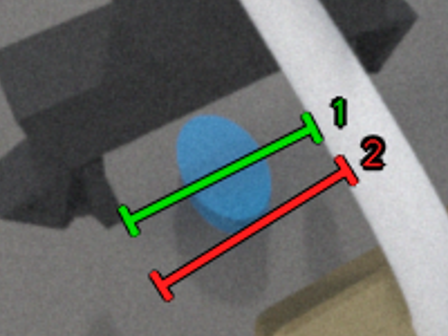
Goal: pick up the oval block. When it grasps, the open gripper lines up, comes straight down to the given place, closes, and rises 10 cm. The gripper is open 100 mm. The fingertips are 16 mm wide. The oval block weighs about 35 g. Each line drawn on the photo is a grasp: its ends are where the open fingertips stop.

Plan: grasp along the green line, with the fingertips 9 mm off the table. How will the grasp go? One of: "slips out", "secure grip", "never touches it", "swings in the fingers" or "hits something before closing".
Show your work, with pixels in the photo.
Open fingertips: [128, 221] and [312, 128]
Way in: clear.
The fingers overlap it by 14 mm from their tips.
Width at the pads: 37 mm
Once gripped, the pads press on it head-on.
Weight: about 35 g
Center of mass: [224, 174], 2 mm horizontally from the middle of where it's gripped
The pads can hold that.
Answer: secure grip
